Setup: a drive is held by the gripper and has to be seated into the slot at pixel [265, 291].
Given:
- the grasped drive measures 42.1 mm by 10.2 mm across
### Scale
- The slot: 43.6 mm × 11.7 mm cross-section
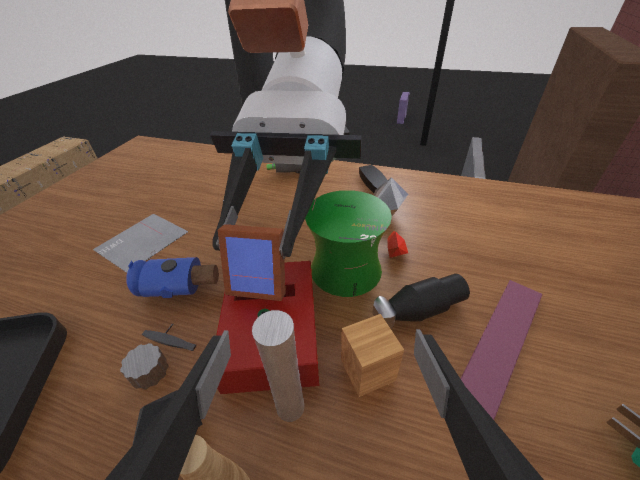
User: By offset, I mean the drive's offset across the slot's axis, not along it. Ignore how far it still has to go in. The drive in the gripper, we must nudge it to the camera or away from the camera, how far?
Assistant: Away from the camera, 5 mm.
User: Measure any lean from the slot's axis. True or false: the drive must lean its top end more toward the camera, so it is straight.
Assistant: True
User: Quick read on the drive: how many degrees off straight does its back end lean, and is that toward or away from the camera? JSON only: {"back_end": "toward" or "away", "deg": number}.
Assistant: {"back_end": "away", "deg": 17}
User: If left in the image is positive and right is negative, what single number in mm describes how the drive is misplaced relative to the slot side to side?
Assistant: +8 mm
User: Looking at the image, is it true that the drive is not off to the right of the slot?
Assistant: Yes
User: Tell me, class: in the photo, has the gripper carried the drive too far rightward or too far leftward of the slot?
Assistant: It has carried it too far leftward.
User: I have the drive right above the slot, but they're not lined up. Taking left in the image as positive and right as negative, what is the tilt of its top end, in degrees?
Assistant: -8°
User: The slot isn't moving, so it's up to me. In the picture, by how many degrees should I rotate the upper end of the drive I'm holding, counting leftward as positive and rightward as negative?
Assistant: 8°
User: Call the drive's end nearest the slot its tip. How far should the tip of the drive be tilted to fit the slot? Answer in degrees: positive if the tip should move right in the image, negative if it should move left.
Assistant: +8°
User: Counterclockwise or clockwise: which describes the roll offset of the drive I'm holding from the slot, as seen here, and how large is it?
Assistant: Clockwise, 14°.
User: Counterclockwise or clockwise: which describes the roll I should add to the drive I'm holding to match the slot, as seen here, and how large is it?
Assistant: Counterclockwise, 14°.
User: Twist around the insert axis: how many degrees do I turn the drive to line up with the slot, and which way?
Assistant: 14°, counterclockwise
